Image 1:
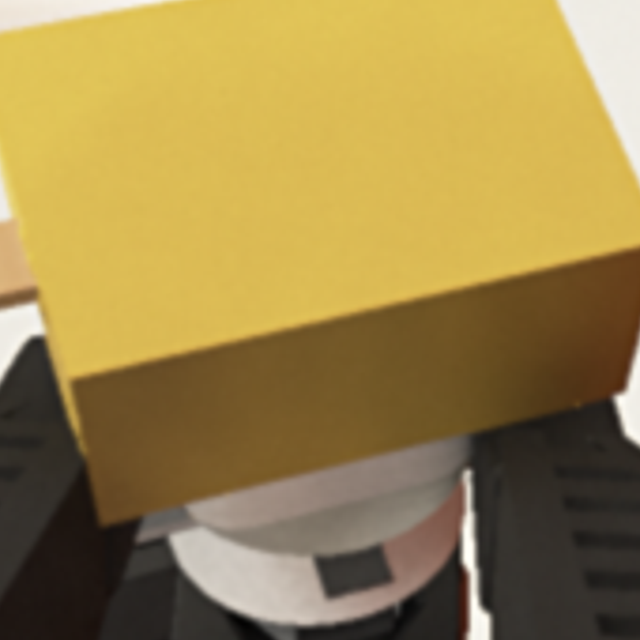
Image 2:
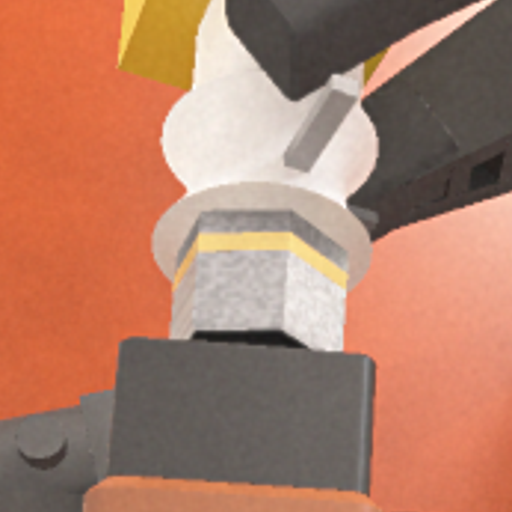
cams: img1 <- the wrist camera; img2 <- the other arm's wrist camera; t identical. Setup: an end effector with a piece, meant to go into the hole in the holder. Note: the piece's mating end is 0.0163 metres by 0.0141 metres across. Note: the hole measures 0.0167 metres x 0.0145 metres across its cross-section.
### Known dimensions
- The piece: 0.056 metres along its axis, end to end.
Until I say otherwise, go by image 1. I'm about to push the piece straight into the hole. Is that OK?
No. Roll the piece 20° clockwise, as seen from its back end. Then push it straight in.
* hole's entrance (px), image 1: [320, 595]
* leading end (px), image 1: [319, 572]
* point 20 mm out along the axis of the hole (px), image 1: [318, 479]
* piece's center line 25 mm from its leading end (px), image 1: [318, 415]
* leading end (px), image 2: [253, 365]
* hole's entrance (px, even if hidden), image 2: [252, 406]
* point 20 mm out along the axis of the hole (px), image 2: [266, 211]
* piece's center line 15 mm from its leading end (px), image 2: [264, 221]
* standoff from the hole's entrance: 4.0 mm
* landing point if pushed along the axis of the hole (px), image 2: [250, 405]
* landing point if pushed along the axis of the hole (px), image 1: [320, 594]
